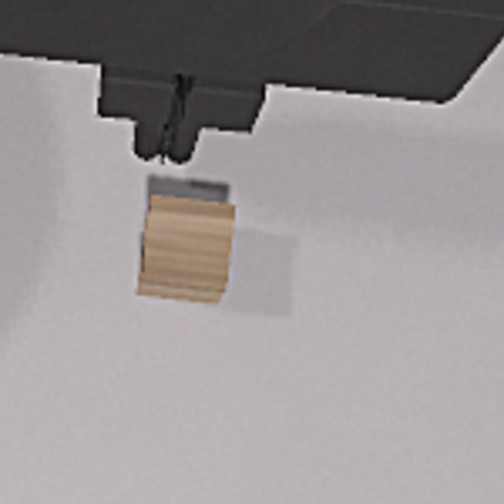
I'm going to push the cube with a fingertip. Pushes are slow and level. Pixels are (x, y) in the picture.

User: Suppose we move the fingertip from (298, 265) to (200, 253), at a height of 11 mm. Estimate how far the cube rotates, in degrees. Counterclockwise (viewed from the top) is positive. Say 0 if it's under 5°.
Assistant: 0
